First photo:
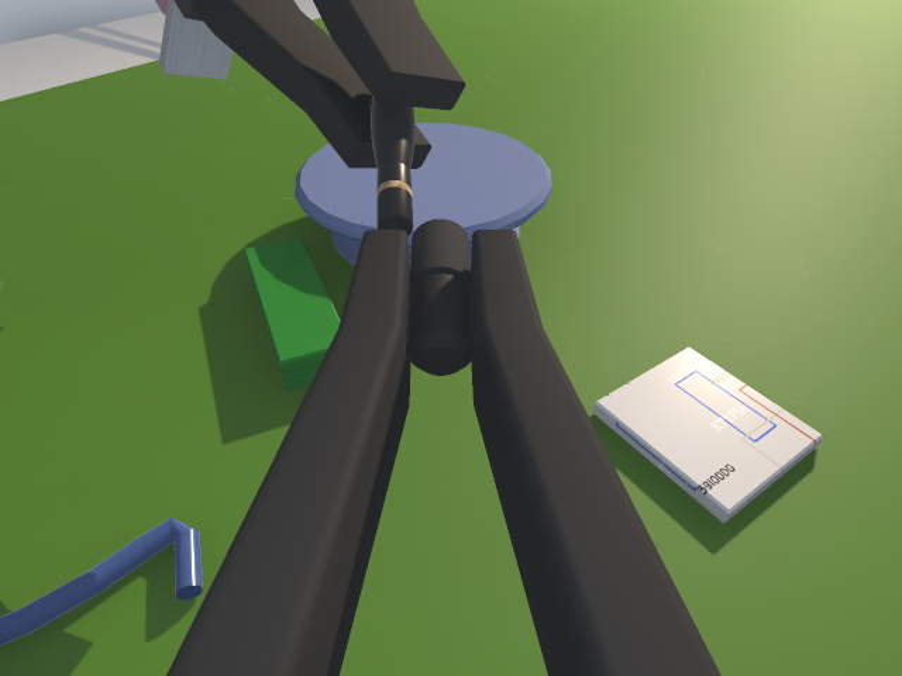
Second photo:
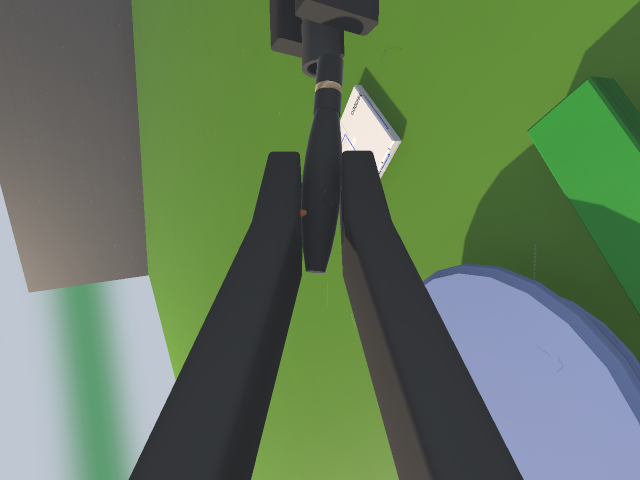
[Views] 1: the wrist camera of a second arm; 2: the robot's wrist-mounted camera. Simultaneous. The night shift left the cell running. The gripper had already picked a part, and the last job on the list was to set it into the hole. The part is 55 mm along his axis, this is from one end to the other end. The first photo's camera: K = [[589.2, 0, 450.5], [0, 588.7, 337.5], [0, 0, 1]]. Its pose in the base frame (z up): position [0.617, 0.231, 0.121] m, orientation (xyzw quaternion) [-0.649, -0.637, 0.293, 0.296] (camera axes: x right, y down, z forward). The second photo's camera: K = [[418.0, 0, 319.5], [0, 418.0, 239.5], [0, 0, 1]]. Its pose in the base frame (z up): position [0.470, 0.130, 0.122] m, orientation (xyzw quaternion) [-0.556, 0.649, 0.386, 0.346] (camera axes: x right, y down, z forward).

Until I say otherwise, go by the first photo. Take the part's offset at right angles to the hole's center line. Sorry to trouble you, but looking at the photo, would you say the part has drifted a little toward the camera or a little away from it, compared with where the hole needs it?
toward
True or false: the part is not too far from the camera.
True
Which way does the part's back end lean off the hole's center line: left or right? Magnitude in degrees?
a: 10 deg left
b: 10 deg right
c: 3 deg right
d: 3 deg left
d
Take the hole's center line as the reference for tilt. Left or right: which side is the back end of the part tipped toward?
Left
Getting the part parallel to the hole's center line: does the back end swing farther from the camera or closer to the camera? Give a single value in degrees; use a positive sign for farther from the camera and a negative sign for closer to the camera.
7
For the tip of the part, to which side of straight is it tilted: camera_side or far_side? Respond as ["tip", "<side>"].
["tip", "far_side"]
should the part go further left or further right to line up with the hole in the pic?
further right
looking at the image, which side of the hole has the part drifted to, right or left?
left
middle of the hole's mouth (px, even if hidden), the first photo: [440, 241]
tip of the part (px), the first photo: [395, 228]
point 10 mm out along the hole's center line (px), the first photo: [439, 209]
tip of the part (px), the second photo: [330, 61]
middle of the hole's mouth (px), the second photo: [321, 69]
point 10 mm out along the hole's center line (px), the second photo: [321, 103]
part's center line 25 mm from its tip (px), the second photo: [324, 150]
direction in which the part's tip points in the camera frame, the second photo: [0.07, -0.98, 0.19]
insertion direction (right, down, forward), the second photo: [-0.01, -1.00, 0.09]
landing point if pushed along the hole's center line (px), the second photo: [330, 53]
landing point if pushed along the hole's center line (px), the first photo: [394, 235]
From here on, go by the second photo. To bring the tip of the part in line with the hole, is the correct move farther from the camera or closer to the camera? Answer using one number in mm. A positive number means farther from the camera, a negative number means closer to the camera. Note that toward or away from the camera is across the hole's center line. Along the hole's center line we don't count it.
8
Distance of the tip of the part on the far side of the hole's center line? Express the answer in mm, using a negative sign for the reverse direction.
-8
